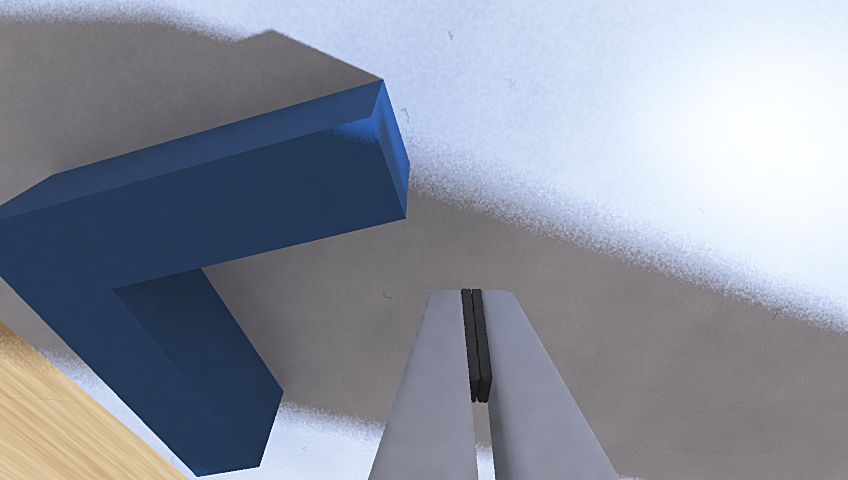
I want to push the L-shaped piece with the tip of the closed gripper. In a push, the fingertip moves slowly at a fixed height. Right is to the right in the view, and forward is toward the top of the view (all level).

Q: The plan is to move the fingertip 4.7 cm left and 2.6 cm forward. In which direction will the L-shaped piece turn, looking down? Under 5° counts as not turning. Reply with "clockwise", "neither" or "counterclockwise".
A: counterclockwise

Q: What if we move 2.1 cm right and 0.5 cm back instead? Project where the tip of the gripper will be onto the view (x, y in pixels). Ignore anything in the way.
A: (566, 318)

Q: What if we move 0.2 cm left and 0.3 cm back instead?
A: (458, 309)
